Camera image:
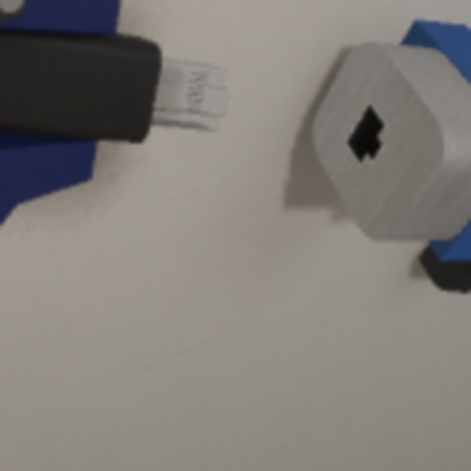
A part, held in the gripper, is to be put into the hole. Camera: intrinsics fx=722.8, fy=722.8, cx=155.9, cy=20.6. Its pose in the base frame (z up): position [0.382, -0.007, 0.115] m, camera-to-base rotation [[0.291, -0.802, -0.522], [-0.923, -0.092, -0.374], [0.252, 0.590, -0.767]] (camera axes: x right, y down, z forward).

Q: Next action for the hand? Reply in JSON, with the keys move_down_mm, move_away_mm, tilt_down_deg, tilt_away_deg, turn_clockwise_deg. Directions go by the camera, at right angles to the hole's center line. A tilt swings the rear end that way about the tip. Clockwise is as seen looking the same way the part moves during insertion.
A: {"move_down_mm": 5.9, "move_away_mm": 6.5, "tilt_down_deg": 3, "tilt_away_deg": 3, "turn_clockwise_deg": 30}
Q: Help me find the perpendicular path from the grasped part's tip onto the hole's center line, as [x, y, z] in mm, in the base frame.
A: [-8.7, 0.0, -0.9]
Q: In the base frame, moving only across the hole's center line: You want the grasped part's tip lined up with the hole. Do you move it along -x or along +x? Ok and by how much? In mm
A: -x, 8.7 mm
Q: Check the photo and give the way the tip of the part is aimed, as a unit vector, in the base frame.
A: [-0.06, -1.00, 0.00]
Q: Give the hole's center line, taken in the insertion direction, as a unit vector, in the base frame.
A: [0.00, -1.00, 0.00]
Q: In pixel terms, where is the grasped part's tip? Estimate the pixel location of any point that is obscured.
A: x=214, y=97
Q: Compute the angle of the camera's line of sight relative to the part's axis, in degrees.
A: 61°
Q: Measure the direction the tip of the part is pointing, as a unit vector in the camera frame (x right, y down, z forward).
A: [0.90, 0.14, 0.41]
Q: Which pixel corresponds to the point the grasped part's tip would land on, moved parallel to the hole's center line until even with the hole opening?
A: x=385, y=107
